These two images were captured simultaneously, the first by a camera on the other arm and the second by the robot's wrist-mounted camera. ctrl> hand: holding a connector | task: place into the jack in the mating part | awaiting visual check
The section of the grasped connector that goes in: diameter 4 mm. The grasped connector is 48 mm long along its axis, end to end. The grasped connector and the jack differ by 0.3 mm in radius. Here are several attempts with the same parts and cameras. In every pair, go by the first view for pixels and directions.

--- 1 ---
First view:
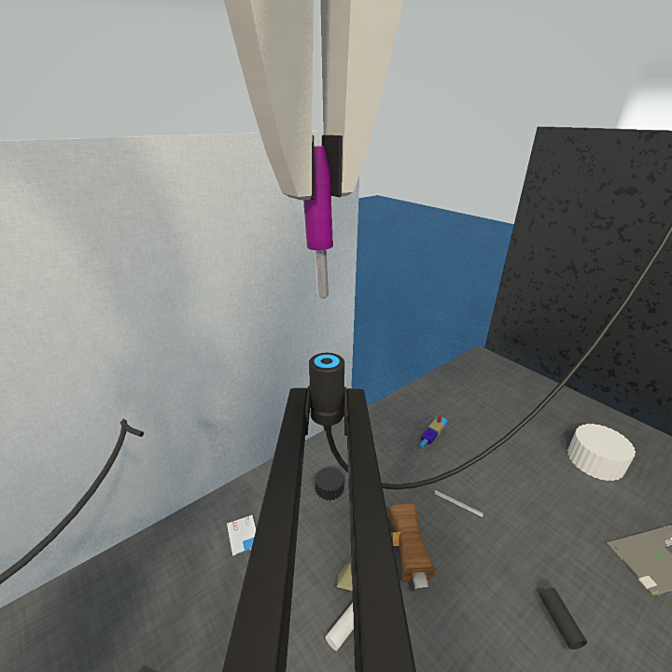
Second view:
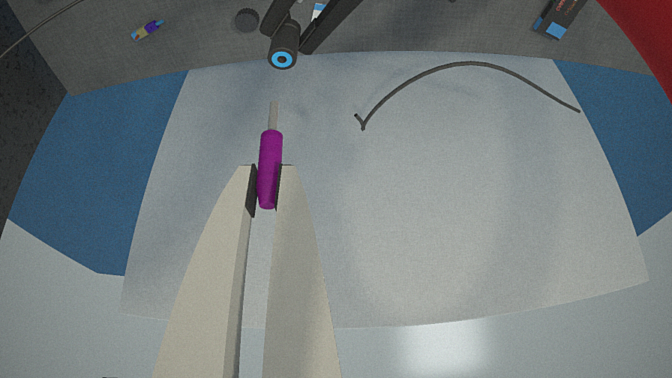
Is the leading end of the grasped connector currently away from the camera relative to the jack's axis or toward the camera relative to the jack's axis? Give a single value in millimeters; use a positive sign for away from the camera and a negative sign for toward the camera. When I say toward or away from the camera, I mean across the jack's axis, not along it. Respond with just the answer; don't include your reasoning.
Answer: 2.7
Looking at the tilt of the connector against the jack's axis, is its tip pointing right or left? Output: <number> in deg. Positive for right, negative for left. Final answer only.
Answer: 2
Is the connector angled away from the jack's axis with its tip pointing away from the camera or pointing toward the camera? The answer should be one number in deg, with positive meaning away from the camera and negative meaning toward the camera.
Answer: 2
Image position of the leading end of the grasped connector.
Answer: (322,296)
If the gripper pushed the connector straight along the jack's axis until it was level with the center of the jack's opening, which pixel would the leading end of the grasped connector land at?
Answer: (323,357)
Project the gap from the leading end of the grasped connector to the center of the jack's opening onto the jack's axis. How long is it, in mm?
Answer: 24.9 mm

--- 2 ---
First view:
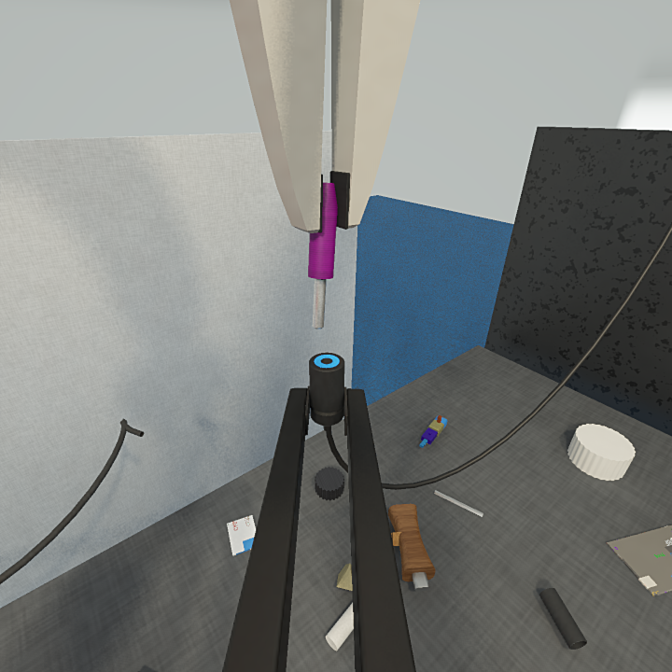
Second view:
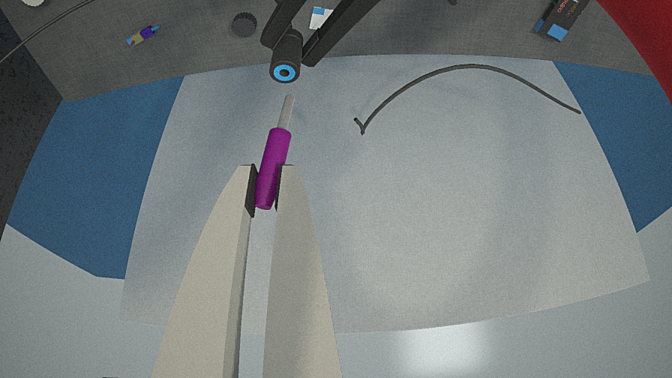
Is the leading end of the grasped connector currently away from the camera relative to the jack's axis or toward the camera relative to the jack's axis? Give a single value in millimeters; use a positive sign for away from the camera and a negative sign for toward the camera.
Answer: -2.5
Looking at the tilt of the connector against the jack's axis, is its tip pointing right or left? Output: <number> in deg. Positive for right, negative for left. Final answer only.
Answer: -4
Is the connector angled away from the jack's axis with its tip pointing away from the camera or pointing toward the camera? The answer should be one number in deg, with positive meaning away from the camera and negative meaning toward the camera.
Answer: -10
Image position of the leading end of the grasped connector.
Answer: (317,328)
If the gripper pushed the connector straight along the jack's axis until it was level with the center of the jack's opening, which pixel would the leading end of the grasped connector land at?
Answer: (318,364)
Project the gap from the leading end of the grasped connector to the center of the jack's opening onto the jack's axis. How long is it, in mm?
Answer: 15.2 mm
